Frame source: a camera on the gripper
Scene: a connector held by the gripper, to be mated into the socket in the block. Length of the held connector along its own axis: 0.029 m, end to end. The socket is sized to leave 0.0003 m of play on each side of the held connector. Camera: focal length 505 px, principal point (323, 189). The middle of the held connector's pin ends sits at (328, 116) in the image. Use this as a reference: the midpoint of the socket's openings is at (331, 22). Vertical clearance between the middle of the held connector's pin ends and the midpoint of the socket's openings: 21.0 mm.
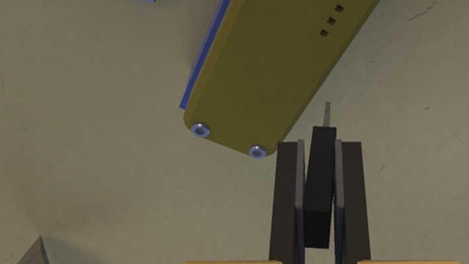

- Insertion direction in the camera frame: [0.04, -0.77, 0.63]
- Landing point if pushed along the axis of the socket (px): (331, 55)
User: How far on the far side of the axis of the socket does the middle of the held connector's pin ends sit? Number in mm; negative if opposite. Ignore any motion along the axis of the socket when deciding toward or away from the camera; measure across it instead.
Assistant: +8.9
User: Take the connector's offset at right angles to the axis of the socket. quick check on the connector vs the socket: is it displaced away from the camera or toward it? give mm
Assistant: away from the camera, 8.9 mm
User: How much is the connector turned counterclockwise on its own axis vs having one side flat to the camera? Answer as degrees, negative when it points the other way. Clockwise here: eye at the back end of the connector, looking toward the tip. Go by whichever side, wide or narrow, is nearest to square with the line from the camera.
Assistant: +4
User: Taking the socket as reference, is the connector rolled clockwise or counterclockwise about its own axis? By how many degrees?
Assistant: Counterclockwise, 28°
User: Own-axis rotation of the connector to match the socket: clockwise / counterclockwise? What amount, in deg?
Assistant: Clockwise, 28°
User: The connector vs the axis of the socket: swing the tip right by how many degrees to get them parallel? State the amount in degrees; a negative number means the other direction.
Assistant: -2
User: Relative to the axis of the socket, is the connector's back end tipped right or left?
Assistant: Left
